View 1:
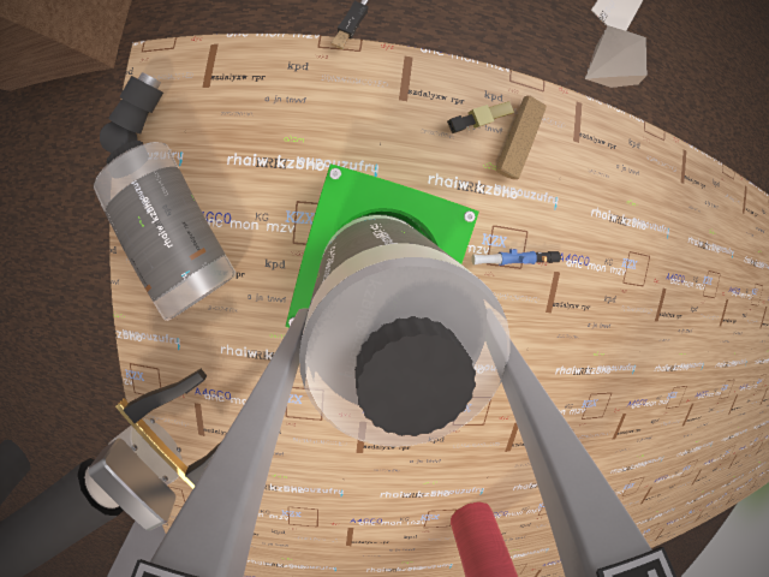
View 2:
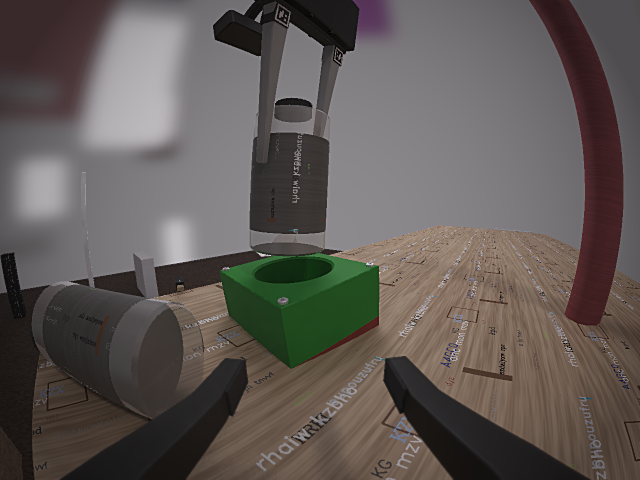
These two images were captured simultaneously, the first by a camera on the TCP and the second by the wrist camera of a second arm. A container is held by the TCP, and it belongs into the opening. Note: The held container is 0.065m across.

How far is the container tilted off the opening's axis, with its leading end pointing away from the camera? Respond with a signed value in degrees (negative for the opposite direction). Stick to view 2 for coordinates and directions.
-2
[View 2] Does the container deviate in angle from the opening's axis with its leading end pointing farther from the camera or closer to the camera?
closer
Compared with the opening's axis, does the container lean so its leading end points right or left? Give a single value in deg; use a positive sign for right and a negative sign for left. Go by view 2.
-7
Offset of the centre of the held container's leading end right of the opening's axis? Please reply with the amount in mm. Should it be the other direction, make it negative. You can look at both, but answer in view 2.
-3.2
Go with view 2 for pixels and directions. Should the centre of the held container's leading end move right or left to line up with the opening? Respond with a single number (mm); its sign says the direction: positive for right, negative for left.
3.2
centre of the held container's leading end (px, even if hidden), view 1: [376, 270]
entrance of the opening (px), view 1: [383, 267]
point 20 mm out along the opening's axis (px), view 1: [383, 272]
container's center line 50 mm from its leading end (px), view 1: [386, 297]
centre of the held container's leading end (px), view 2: [287, 248]
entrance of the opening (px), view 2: [292, 267]
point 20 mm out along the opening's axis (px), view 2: [290, 246]
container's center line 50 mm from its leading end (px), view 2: [288, 190]
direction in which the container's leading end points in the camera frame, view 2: [-0.04, 0.99, 0.16]
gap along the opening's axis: 18.9 mm
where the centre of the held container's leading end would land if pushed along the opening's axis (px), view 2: [289, 269]
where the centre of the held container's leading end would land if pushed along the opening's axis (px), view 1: [377, 265]
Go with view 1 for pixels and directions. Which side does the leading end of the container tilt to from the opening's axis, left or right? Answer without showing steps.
left
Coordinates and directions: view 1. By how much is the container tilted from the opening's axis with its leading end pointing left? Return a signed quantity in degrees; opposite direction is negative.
6
